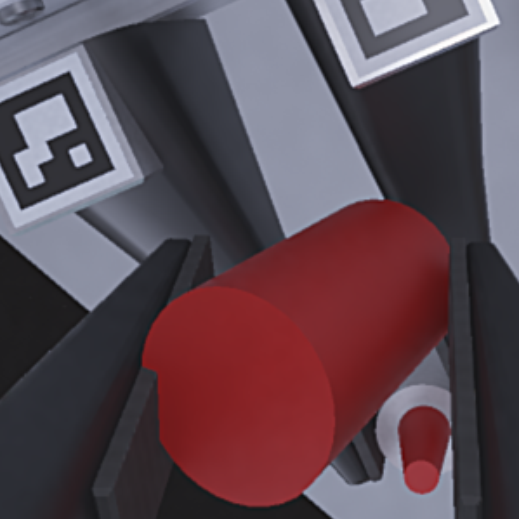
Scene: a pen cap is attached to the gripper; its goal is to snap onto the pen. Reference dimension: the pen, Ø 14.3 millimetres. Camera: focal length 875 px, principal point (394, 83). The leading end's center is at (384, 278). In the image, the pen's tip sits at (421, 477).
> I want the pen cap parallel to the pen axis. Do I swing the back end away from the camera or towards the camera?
towards

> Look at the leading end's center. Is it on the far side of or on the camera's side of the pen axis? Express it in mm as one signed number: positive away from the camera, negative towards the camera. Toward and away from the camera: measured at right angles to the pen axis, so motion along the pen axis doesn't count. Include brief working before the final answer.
Leading end at (384, 278), pen at (421, 477)
Gap along the axis ≈ 4.0 mm
Pushed straight on, it lands at (386, 267)
Its miss has a component of 203.7 px towards the camera
Scale that way ≈ 8.03 px/mm
Offset = 203.7 / 8.03 = 25.4 mm
Answer: -25.4

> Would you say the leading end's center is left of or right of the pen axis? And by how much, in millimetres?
left, 7.1 mm
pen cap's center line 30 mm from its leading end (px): (235, 395)
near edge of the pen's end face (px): (423, 461)
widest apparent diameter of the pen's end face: 36 px
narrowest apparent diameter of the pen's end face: 33 px
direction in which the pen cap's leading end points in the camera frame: [0.39, -0.11, 0.91]
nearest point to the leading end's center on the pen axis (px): (420, 496)
